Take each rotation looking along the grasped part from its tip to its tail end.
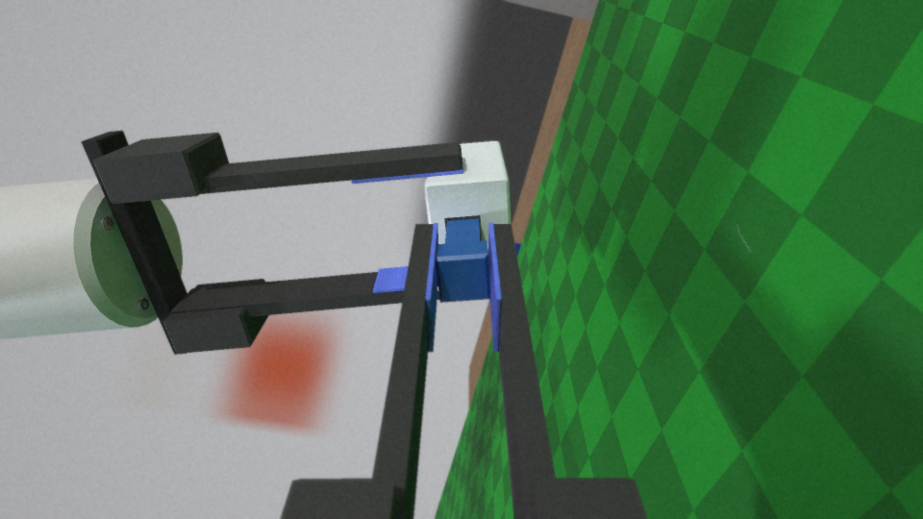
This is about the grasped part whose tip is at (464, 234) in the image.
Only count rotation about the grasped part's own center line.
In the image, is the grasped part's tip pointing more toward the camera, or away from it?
away
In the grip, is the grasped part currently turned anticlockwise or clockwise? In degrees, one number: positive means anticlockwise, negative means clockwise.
-4.9
